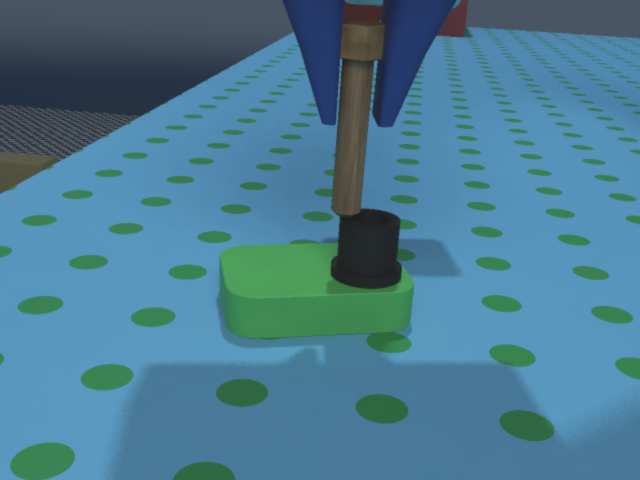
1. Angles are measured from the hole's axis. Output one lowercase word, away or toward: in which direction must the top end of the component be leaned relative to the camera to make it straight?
away
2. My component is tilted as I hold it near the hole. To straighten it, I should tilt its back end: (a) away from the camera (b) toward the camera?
a
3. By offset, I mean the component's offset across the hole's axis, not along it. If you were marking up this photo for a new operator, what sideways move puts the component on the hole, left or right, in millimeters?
Right, 8.4 mm
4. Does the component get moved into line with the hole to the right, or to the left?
right
